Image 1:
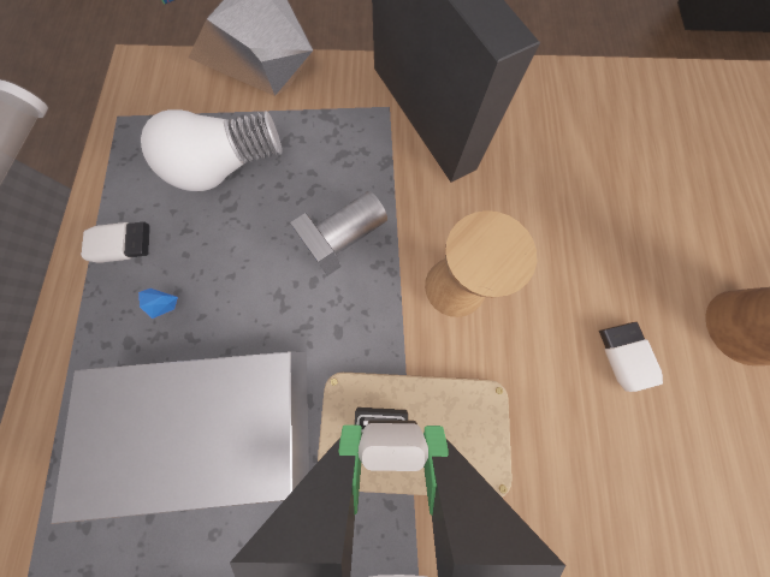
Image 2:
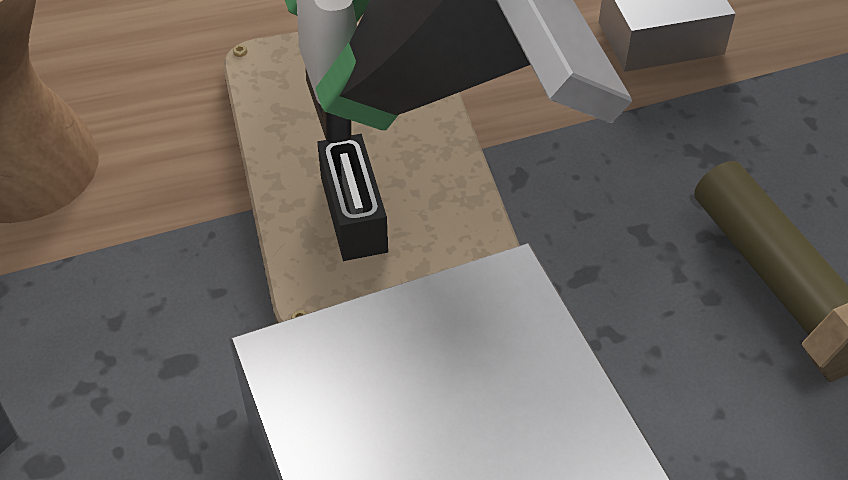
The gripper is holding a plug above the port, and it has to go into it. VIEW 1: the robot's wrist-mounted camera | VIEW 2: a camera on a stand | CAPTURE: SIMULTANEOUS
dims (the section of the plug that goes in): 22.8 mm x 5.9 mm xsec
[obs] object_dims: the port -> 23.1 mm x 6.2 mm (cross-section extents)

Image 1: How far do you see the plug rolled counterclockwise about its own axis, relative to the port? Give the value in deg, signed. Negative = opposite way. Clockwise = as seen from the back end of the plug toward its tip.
2.5

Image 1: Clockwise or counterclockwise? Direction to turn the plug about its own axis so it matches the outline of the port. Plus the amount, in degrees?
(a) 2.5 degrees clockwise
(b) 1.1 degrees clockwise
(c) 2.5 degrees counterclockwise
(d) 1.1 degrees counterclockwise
a

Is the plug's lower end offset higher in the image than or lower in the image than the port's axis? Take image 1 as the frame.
Higher

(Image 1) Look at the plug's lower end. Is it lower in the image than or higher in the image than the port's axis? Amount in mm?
3.0 mm higher

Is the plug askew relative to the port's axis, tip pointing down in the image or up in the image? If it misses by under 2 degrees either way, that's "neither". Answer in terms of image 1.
Up

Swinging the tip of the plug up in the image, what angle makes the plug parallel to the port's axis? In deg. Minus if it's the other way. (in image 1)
-2.6

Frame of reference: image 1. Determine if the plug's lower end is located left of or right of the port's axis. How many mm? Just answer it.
5.2 mm right

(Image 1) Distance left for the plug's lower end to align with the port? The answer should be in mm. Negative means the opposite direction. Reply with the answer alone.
5.2
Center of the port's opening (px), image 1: (381, 424)
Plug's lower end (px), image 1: (392, 426)
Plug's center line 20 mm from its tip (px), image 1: (392, 441)
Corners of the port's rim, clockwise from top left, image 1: (359, 416), (403, 418), (403, 431), (358, 429)
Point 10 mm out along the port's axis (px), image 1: (381, 428)
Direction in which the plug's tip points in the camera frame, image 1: [0.01, 0.18, 0.98]
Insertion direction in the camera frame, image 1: [-0.01, 0.23, 0.97]
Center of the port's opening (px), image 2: (351, 178)
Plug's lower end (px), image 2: (328, 108)
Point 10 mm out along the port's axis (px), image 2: (348, 148)
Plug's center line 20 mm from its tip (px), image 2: (326, 40)
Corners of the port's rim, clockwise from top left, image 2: (328, 146), (353, 142), (374, 211), (348, 216)
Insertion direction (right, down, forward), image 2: [0.00, 0.64, 0.77]
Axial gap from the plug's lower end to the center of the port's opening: 19.0 mm
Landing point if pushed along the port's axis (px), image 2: (333, 165)
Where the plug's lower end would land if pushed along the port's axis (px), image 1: (391, 418)
